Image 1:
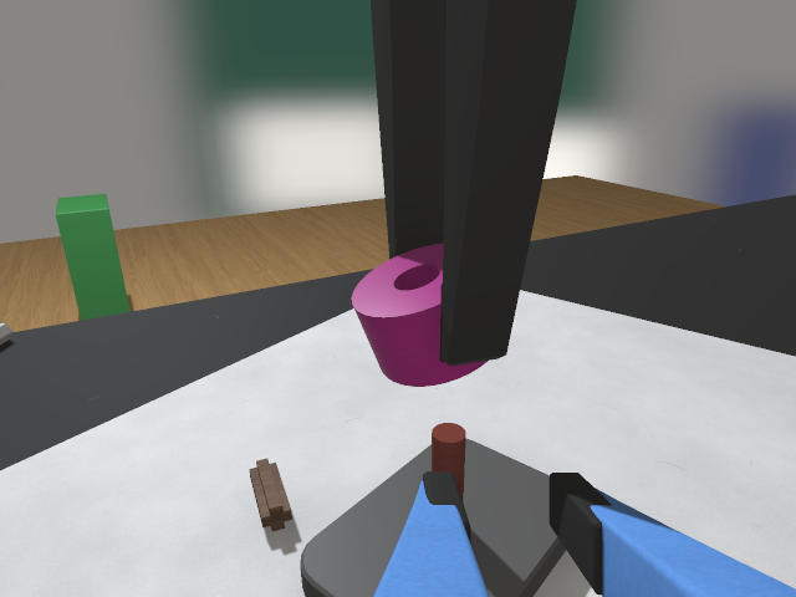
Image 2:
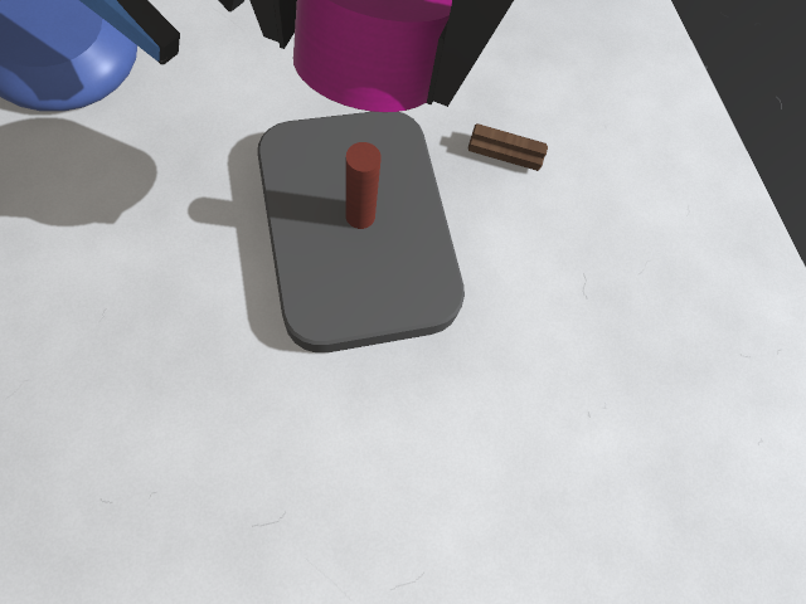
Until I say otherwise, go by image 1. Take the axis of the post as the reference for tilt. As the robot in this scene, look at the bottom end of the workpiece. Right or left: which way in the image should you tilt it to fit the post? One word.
left

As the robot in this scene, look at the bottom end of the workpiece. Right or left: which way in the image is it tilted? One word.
right

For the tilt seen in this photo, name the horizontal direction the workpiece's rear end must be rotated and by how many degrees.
Right, 18°

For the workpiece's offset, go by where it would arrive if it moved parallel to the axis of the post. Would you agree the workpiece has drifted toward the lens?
Yes

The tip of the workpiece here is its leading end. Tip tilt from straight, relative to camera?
8° away from the camera.

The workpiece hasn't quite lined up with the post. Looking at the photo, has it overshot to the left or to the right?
It has overshot to the left.
